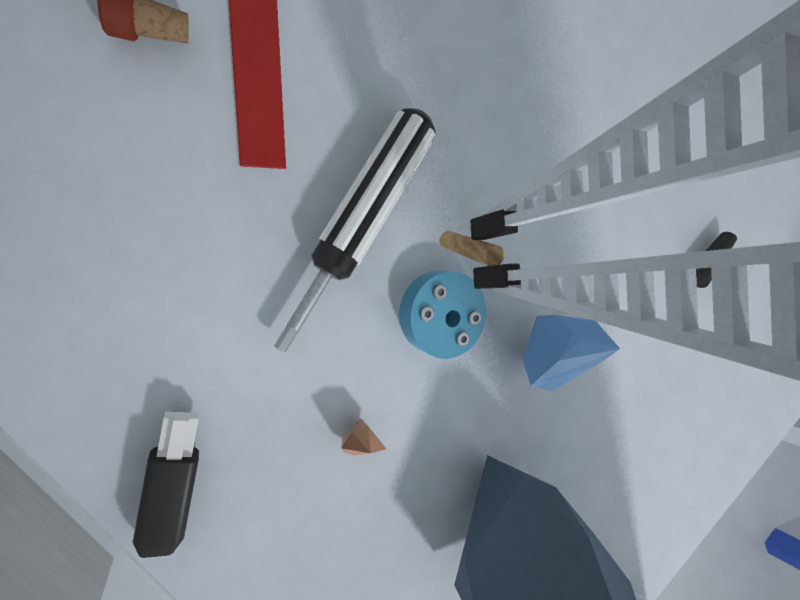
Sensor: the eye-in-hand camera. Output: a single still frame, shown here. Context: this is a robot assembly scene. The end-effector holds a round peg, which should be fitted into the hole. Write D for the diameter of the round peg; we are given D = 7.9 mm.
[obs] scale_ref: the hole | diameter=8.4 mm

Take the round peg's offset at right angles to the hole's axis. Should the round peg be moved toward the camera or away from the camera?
away from the camera
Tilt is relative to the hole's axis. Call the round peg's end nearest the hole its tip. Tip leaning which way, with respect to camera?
Toward the camera.
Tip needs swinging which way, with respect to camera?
Away from the camera.
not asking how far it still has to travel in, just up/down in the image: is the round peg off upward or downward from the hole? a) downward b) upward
b
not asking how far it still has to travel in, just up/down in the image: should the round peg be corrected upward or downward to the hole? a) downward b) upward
a
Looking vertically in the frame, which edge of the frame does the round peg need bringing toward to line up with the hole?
The bottom edge
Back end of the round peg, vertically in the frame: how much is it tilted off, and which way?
11°, down
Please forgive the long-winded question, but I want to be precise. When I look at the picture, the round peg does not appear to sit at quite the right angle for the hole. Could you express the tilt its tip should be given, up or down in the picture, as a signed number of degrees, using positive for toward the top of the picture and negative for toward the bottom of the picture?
-11°
